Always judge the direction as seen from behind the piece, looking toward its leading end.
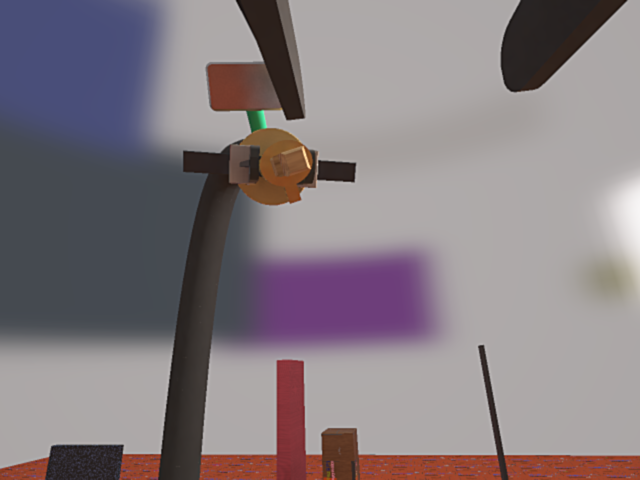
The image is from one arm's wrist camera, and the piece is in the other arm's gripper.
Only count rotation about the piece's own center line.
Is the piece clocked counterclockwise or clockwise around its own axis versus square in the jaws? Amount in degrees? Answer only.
21° clockwise
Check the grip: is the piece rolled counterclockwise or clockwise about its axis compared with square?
clockwise
